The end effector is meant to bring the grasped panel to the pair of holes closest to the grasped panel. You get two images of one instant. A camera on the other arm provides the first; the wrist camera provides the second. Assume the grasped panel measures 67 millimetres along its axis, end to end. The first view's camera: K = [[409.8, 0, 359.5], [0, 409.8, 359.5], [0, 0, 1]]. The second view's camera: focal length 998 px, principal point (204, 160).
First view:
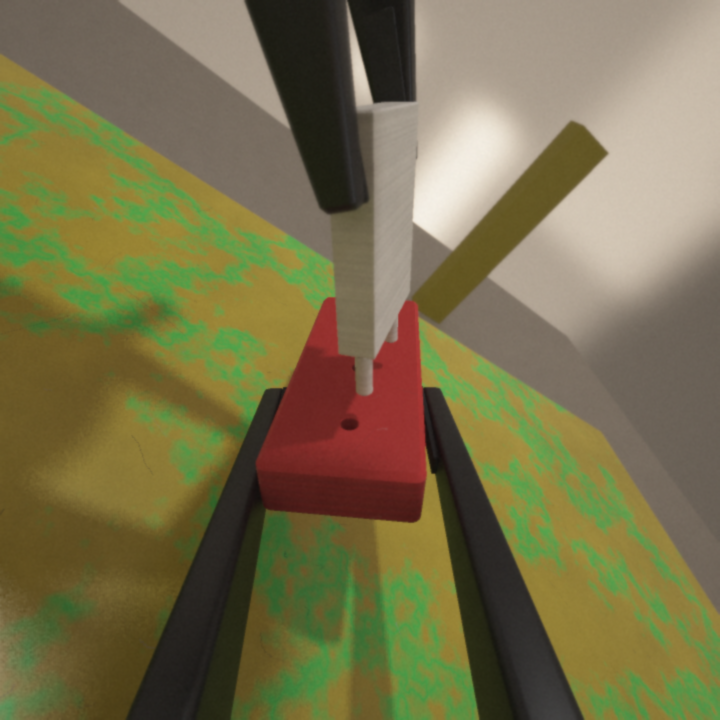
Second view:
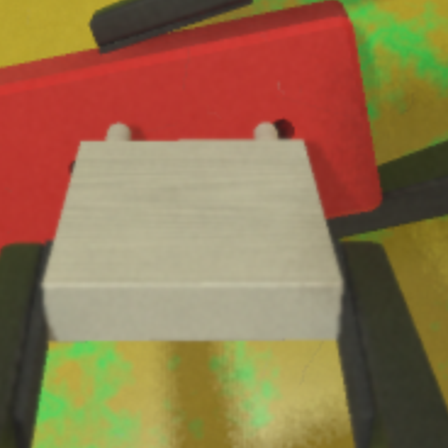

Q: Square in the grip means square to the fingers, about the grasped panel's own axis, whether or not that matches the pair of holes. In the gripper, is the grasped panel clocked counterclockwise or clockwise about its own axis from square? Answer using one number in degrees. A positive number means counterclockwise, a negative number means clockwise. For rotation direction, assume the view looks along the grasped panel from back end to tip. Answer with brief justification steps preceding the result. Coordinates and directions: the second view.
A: Across its tip, its midline runs from (107, 133) to (276, 132)
Square in the fingers, that would run from (107, 133) to (276, 132)
So it's rolled about 0°
Answer: 0
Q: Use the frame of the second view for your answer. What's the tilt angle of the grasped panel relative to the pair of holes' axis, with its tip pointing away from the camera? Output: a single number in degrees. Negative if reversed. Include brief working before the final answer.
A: If it were straight, the grasped panel would be seen about 20° from end-on
It's seen about 22° from end-on
Its back end leans 22 - 20 = 2° away from the camera, so its tip points towards the camera
Answer: -2
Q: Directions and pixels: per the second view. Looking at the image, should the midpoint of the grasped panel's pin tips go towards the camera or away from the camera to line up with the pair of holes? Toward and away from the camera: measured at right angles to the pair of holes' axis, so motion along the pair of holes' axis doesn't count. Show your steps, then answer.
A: The second view: tip at (192, 132), pair of holes at (214, 144)
The first view: tip at (378, 363), pair of holes at (354, 392)
Let g be the gap along the axis, d the offset away from the second view's camera, and s the offset to the right in the second view
s ≈ -4.6 mm
In the second view it looks -2.3 mm out along the axis: 0.36 g + 0.93 d + 0.03 s = -2.3
In the first view it looks 8.9 mm out along the axis: 0.8 g + 0.22 d - 0.56 s = 8.9
Solving: g = 9.6 mm, d = -6.0 mm
Answer: away
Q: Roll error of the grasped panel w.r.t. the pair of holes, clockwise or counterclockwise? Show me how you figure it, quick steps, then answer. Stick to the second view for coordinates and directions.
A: Across its tip, its midline runs from (107, 133) to (276, 132)
Matched to the pair of holes, that would run from (110, 149) to (274, 115)
So it's rolled about 12° clockwise
Answer: clockwise
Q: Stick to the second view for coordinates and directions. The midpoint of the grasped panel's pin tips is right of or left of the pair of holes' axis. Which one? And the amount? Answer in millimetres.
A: left, 4.6 mm
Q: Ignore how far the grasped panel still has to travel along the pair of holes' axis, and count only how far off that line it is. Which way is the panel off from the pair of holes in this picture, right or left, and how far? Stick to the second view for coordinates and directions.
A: Left, 4.6 mm
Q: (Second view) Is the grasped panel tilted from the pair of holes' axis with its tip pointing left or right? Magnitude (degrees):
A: left, 2 degrees
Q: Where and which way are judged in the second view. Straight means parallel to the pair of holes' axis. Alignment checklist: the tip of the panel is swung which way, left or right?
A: left
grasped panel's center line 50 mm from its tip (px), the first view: (379, 190)
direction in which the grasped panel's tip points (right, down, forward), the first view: [0.02, 0.83, 0.55]
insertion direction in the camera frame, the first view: [-0.01, 0.85, 0.53]
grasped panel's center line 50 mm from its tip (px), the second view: (192, 253)
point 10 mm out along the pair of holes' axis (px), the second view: (213, 162)
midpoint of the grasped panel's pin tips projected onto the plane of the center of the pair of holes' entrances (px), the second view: (193, 116)
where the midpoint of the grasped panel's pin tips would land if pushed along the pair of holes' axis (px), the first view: (377, 388)
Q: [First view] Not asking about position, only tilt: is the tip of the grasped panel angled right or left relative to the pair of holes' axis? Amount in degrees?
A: right, 2 degrees
